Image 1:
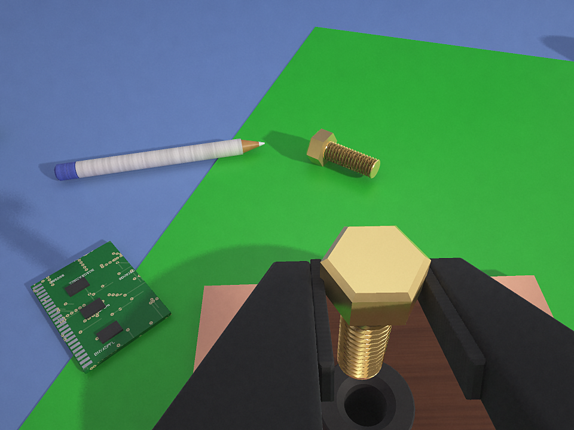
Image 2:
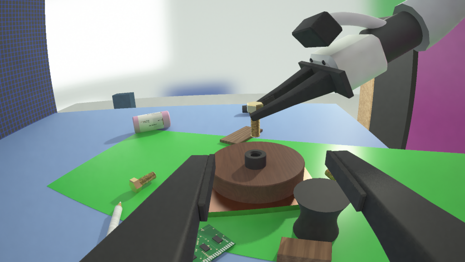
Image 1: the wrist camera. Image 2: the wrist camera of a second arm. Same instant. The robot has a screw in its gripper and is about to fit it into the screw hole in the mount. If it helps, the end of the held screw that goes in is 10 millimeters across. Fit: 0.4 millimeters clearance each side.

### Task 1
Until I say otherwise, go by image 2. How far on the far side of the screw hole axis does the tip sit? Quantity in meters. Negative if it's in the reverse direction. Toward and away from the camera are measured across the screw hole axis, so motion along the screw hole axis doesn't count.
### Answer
-0.0033
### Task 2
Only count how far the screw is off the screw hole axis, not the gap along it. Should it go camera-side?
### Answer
No.
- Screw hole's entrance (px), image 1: (366, 401)
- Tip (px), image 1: (359, 359)
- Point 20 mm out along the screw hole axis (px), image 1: (374, 364)
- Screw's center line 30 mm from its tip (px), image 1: (373, 275)
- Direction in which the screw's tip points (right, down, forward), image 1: [0.03, 0.69, 0.72]
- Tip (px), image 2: (255, 135)
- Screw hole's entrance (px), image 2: (255, 153)
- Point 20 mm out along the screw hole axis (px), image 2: (255, 136)
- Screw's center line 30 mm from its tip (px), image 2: (255, 107)
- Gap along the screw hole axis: 0.0222 m
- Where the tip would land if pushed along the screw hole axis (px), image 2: (255, 155)
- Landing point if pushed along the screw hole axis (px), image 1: (352, 400)
